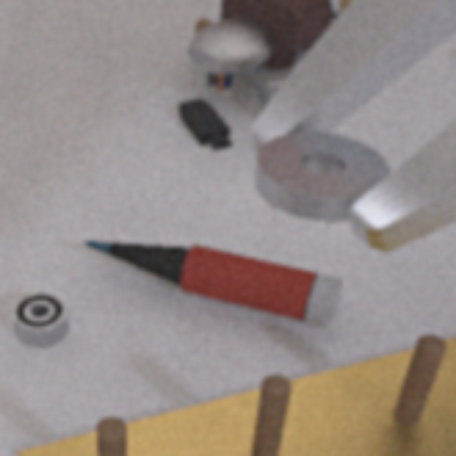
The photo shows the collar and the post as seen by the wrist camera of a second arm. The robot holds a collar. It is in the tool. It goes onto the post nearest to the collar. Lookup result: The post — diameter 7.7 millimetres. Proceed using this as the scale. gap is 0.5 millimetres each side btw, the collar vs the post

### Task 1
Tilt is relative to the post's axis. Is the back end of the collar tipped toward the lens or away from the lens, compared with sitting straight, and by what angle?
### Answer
Away from the lens, 6°
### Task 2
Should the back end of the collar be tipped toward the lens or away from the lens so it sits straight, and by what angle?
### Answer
Toward the lens, 6°
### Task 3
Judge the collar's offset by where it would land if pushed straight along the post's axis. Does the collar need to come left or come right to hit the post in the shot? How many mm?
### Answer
Left, 1.3 mm
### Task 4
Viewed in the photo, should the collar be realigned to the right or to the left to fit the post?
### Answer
Left
